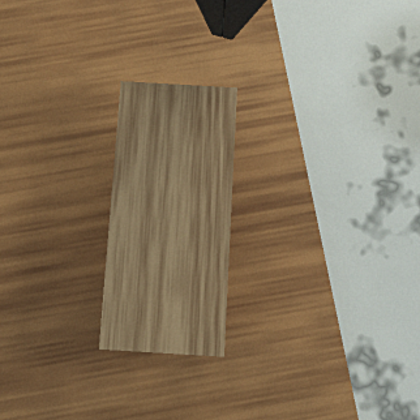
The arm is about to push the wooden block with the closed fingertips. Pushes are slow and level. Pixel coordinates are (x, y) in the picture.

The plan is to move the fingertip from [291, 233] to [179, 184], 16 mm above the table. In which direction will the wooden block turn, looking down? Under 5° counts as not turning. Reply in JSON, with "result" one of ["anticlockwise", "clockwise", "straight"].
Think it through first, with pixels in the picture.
In the picture, it goes mostly left.
The center of mass is at [173, 221]. Projected to the push's height, it's at [174, 225].
The push's line passes above the center of mass.
Pushing left, above the center of mass, turns it counterclockwise.
Answer: {"result": "anticlockwise"}
